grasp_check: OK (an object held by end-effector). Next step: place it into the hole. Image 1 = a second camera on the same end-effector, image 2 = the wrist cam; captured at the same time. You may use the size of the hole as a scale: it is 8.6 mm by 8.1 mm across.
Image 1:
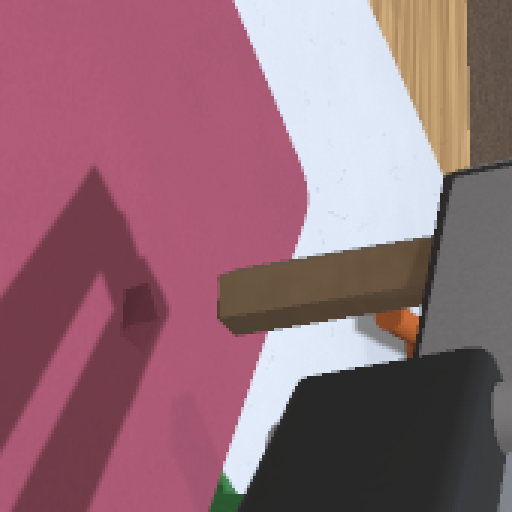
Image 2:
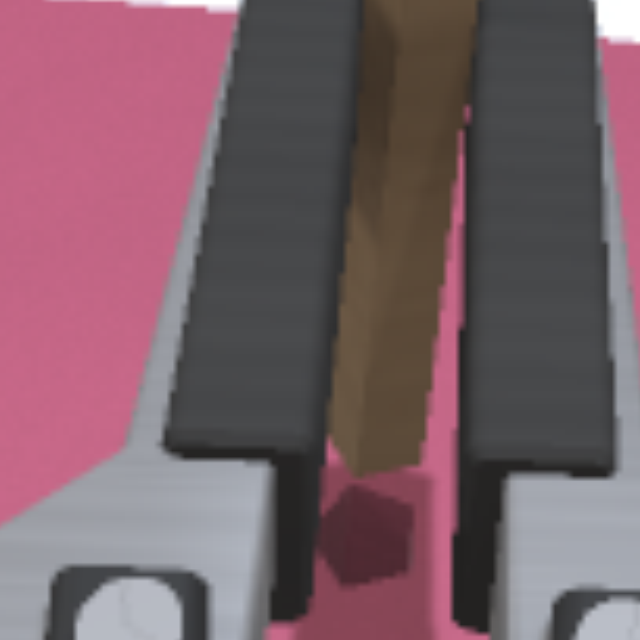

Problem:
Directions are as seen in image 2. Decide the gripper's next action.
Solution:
It's lined up and straight, so push it straight in.
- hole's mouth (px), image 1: (139, 316)
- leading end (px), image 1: (229, 300)
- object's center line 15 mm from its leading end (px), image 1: (346, 281)
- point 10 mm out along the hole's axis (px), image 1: (215, 303)
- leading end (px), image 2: (377, 431)
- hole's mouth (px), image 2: (365, 535)
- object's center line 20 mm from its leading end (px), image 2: (397, 237)
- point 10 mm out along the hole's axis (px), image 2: (374, 448)
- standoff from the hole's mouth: 11.8 mm
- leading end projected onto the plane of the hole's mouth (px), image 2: (366, 535)
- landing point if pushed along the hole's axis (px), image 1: (139, 316)
